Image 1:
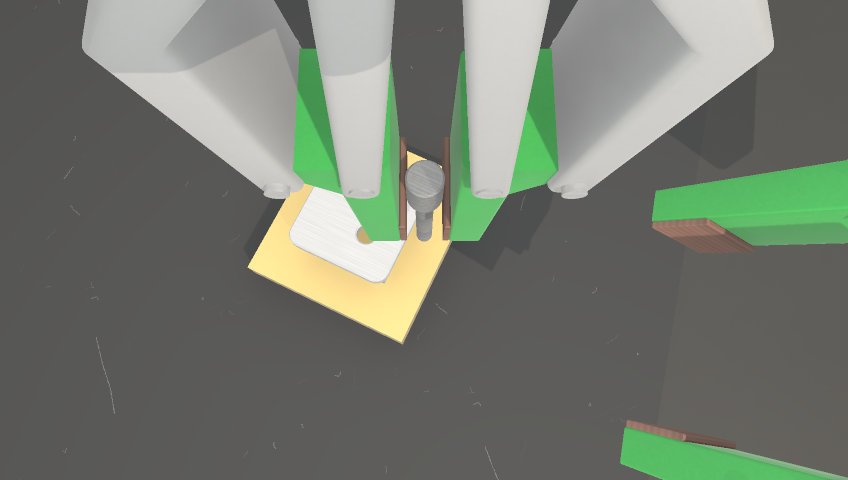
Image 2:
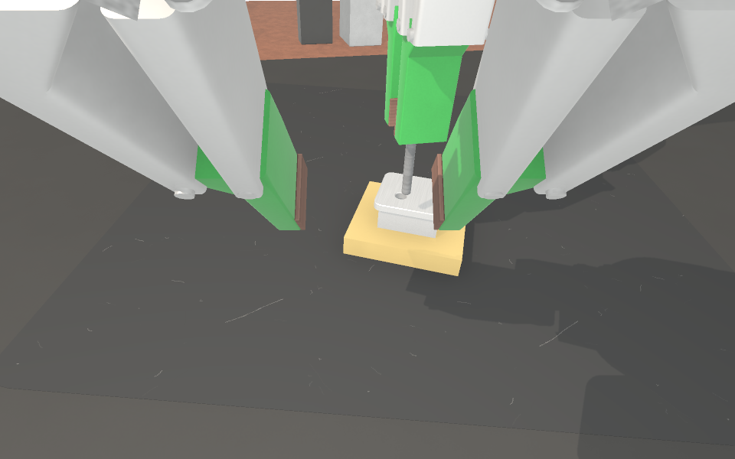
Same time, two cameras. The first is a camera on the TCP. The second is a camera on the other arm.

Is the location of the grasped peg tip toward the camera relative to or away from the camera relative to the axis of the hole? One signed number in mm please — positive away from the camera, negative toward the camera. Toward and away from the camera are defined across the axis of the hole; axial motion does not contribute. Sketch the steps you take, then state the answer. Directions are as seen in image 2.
Image 2: tip at (405, 193), hole at (401, 195)
Image 1: tip at (424, 234), hole at (366, 233)
Let g be the gap along the axis, d the offset away from image 2's camera, and s the offset to the right in image 2
s ≈ 2.6 mm
In image 2 it looks 1.5 mm out along the axis: 0.83 g + 0.55 d = 1.5
In image 1 it looks 17.9 mm across the axis (right is positive): -0.76 d + 0.65 s = 17.9
Solving: g = 15.9 mm, d = -21.3 mm
Final answer: -21.3

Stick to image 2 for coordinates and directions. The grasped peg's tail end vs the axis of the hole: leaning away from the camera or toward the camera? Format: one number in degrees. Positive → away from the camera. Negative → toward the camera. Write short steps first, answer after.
Tip at (405, 193)
20 mm back along its center line: (409, 161)
If it were straight, that would be at (409, 161)
The difference has a component of 0.1 px toward the camera
At about 0.94 px/mm, that's 0.1 / 0.94 = 0.1 mm
Its tail end leans asin(0.1 / 20) = 0° that way
Final answer: 0

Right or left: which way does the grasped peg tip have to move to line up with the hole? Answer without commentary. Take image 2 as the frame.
left

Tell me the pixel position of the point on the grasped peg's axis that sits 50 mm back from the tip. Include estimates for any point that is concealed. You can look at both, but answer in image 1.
(424, 186)

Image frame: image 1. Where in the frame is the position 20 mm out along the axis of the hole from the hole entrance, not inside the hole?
(360, 218)

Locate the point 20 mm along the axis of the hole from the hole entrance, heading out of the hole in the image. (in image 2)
(404, 166)

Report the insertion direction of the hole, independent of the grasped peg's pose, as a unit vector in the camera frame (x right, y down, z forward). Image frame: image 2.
[-0.05, 0.78, 0.62]

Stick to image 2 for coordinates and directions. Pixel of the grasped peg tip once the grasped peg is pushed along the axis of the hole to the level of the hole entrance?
(403, 216)

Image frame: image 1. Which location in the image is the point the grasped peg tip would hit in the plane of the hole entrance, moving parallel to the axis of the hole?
(424, 245)

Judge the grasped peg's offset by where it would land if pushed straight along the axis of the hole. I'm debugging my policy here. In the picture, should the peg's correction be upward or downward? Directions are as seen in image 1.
Upward

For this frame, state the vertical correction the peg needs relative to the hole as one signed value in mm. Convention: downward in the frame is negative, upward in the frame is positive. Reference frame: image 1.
+4.5 mm
